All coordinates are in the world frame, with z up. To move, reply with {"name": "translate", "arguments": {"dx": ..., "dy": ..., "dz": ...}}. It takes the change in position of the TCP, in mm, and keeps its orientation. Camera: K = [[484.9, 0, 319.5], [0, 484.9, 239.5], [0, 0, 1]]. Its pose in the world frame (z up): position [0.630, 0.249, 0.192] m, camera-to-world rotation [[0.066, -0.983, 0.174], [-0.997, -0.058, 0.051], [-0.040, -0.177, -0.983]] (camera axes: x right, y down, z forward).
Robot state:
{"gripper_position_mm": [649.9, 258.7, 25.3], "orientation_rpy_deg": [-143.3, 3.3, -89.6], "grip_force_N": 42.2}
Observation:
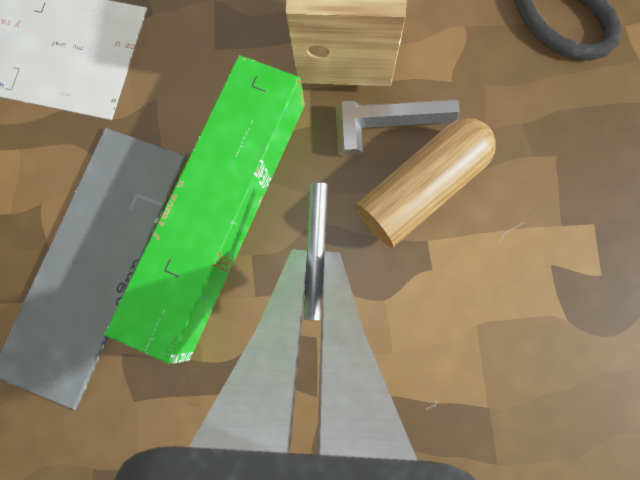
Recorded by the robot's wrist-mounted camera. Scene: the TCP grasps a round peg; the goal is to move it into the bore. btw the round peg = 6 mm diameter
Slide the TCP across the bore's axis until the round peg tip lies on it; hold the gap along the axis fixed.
{"name": "translate", "arguments": {"dx": 0.0, "dy": 3.1, "dz": 1.0}}

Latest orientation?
[-143.3, 3.3, -89.6]
